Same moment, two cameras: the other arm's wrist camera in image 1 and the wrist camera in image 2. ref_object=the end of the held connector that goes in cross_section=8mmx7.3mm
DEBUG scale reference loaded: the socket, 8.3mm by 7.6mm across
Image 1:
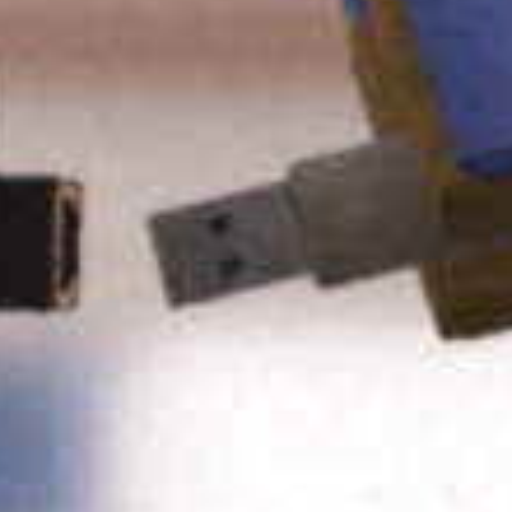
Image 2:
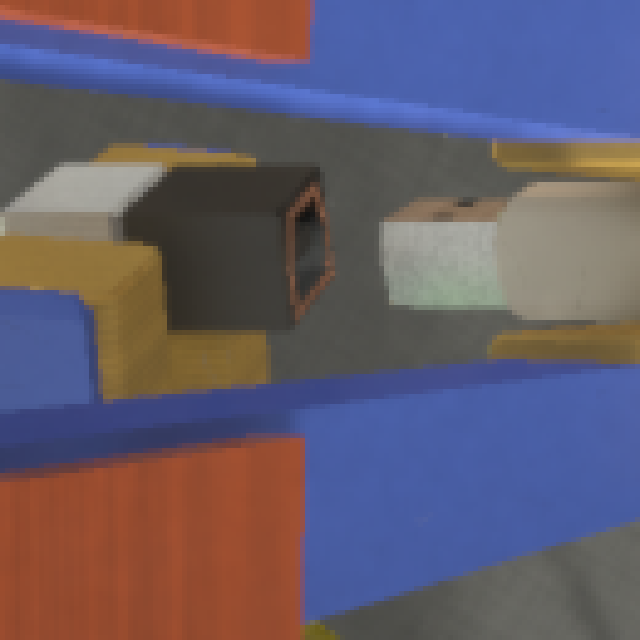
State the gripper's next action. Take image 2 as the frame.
Swing the held connector's rear end 18.2° away from the camera, pivoting on its tip. Twist it 2.3° counterclockwise, as seen from its rear end. Move the held connector 1.6 mm towards the camera. Then slide it straight in.
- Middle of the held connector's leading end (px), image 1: (159,265)
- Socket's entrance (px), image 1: (69,244)
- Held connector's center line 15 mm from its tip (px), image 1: (335,220)
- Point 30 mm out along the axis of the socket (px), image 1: (430,258)
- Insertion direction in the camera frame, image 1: [-0.97, -0.03, 0.25]
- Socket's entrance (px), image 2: (308,247)
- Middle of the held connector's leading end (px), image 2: (406,249)
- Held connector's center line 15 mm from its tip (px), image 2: (559,251)
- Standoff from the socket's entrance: 8.0 mm
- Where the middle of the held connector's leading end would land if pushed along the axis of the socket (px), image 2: (314,248)
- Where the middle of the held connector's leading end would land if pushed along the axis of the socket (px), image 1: (66,261)
